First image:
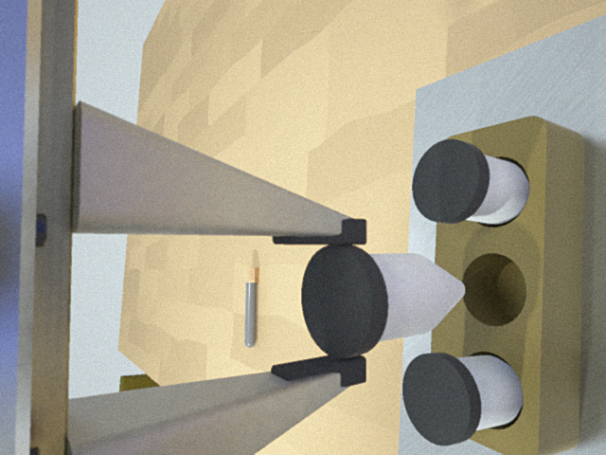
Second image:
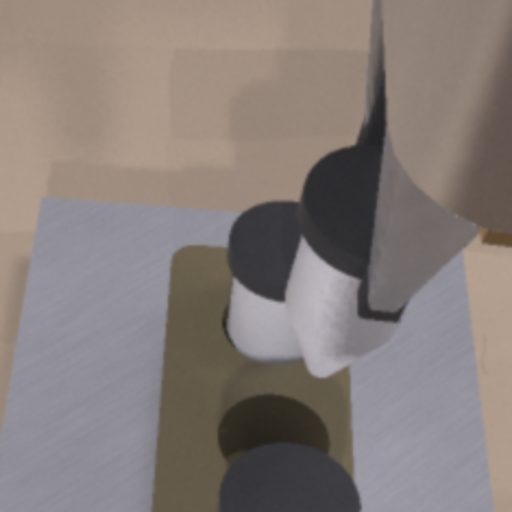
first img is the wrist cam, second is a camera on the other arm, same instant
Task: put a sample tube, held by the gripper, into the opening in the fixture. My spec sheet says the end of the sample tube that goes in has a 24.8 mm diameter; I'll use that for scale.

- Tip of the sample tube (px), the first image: (457, 289)
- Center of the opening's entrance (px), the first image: (491, 289)
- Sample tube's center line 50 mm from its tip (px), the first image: (342, 299)
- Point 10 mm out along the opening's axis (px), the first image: (475, 288)
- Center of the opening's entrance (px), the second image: (273, 438)
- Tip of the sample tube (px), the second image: (320, 366)
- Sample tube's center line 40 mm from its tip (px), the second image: (363, 249)
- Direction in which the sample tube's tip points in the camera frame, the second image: [-0.11, 0.49, 0.86]
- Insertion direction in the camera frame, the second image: [-0.06, 0.56, 0.83]
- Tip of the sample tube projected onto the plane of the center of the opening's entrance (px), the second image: (302, 440)
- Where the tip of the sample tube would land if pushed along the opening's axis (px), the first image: (508, 290)

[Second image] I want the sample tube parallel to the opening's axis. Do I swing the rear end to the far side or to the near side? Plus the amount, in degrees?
Far side, 3°

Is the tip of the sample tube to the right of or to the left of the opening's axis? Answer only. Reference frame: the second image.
Right

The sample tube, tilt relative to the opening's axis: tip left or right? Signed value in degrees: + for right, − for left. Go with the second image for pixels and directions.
-4
